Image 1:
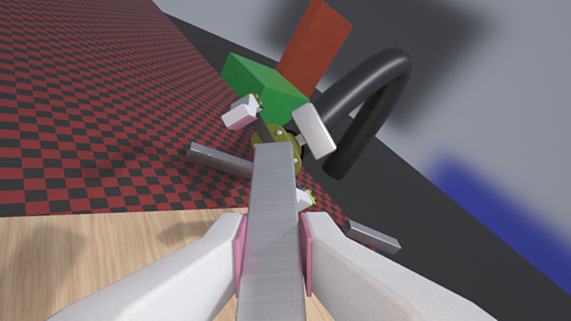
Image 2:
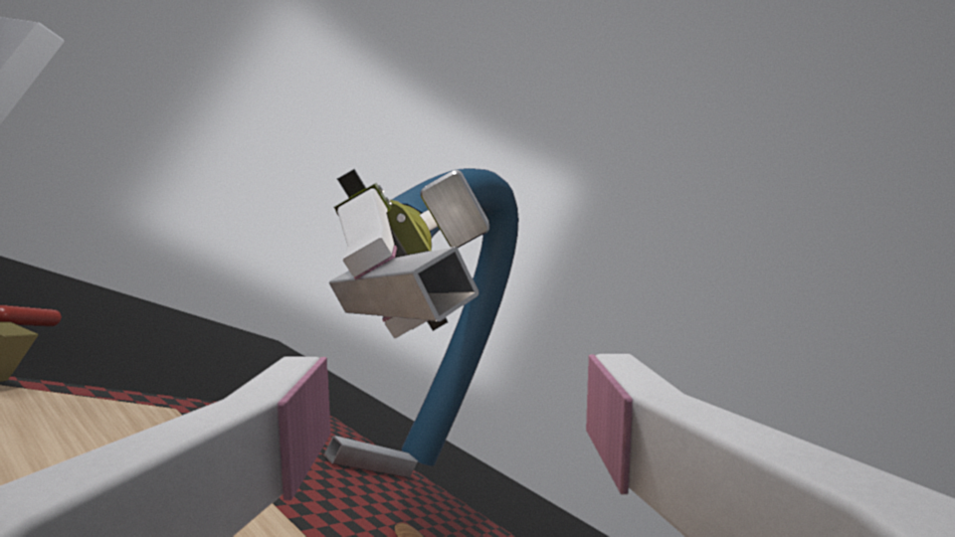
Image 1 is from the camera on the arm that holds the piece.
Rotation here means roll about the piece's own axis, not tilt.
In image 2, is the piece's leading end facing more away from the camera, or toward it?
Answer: Toward
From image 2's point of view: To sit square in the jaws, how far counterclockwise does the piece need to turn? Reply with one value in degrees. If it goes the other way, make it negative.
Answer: 5
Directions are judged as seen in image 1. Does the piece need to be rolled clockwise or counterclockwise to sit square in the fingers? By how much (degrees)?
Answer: 5° clockwise
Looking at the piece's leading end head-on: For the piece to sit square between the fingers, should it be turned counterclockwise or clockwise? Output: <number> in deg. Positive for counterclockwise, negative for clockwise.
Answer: 5
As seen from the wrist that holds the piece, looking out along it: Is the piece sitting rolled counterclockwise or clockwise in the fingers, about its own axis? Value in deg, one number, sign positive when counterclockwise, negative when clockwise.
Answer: 5
